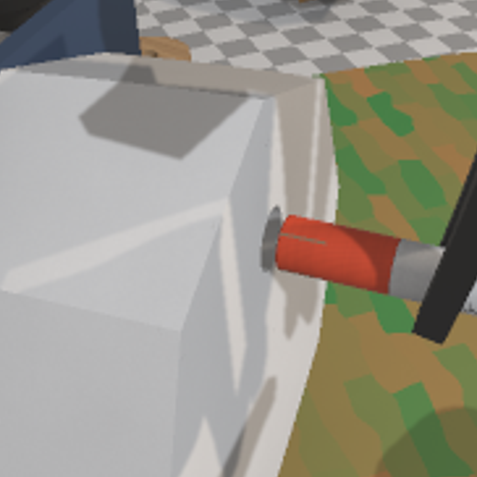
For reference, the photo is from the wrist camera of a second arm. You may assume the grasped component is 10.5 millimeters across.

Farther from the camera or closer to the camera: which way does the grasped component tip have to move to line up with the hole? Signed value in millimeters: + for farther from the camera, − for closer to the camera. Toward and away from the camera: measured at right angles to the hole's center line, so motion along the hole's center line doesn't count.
-1.0
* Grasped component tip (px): (283, 242)
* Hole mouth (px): (271, 239)
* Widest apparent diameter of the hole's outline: 68 px
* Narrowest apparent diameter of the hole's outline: 17 px
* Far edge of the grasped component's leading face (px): (290, 243)
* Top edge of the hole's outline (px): (277, 205)
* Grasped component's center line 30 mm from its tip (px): (442, 277)
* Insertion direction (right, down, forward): [-0.93, -0.21, 0.31]
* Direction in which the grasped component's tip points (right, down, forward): [-0.91, -0.23, 0.33]
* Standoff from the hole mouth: 2.2 mm
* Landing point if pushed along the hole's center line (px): (272, 239)
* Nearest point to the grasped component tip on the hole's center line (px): (282, 241)
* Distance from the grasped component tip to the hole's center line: 1.0 mm
